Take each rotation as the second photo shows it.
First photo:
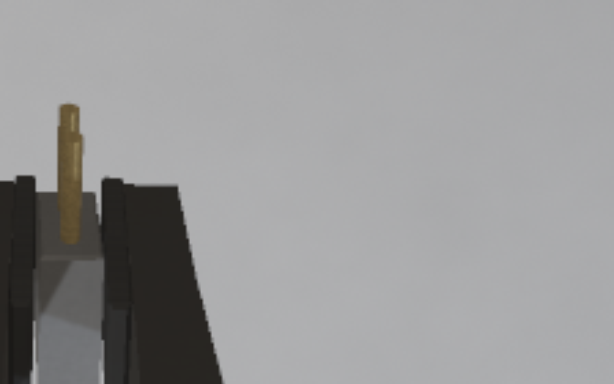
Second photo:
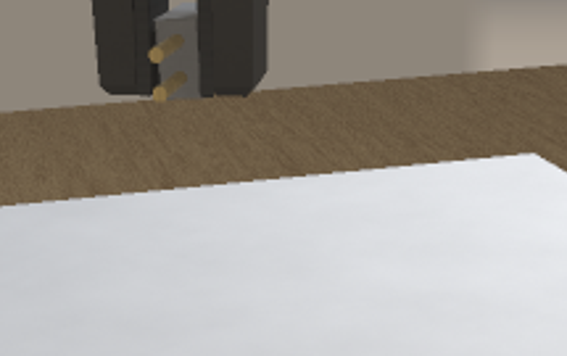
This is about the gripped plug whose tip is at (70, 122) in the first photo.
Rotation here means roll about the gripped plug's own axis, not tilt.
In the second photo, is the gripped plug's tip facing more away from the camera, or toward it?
Toward

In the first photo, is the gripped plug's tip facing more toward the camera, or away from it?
Toward
